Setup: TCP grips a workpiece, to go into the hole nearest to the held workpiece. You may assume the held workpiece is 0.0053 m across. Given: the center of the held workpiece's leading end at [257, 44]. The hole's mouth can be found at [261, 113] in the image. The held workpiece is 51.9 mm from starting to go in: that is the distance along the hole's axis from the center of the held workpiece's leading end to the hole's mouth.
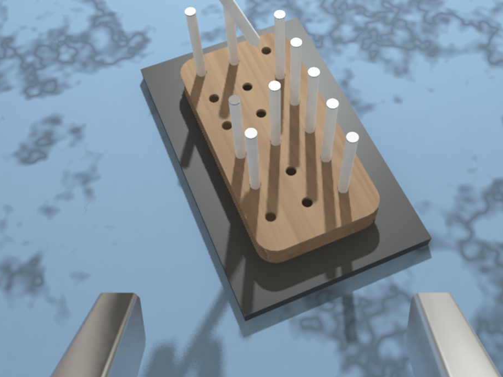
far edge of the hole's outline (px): [260, 109]
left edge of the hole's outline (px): [256, 113]
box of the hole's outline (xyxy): [256, 109, 266, 117]
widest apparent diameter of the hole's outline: 10 px
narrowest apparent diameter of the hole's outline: 8 px
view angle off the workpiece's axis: 47°
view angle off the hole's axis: 37°
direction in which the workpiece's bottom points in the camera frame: [0.40, 0.38, 0.83]
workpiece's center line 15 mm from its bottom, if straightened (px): [256, 20]
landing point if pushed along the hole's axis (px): [261, 113]
